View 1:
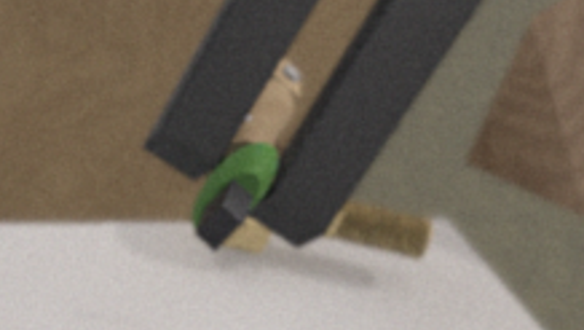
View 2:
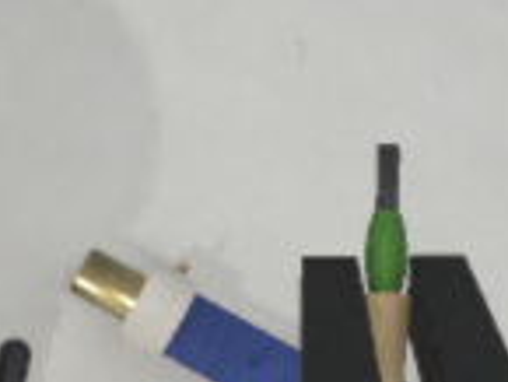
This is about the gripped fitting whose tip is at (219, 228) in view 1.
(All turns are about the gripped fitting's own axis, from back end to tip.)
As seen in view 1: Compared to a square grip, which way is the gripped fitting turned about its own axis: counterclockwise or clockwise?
clockwise
